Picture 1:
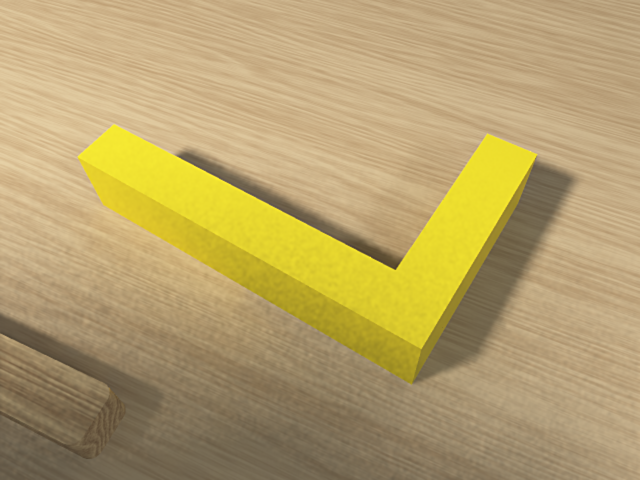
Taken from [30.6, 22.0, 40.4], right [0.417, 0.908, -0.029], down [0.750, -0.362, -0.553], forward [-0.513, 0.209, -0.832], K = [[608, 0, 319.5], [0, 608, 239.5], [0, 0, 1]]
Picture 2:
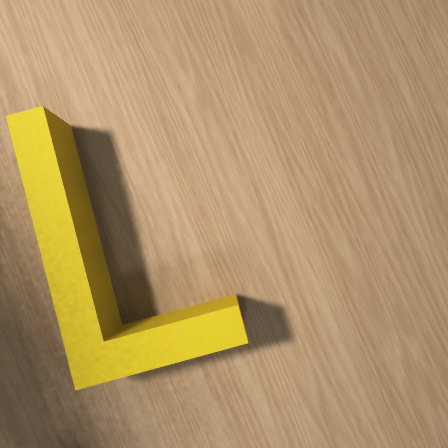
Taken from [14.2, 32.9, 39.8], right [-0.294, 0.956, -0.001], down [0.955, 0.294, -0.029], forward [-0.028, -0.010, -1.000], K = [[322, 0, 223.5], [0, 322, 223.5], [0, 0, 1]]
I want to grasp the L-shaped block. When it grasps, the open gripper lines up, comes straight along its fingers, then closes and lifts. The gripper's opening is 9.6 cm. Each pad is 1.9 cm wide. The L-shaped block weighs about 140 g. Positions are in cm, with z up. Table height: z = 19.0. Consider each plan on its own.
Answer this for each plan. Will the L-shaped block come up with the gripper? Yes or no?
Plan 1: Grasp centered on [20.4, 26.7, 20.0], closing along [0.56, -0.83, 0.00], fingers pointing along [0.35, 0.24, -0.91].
Yes
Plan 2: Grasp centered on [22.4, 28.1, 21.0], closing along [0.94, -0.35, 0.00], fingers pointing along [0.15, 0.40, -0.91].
Yes
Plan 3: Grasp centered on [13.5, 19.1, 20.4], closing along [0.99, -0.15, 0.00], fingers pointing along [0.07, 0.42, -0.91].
No
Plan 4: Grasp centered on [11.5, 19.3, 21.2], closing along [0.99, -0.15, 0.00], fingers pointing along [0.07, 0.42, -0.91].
No
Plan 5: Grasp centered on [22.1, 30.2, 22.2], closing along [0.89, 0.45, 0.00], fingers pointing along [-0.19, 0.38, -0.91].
Yes
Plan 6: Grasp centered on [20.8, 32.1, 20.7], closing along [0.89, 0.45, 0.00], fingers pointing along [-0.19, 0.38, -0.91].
Yes
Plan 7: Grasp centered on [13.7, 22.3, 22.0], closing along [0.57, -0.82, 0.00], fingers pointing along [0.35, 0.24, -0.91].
Yes
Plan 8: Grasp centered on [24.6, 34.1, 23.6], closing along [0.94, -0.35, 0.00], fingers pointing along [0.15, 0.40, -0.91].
No
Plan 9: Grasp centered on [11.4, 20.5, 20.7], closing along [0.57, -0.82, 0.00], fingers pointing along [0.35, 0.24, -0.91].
Yes
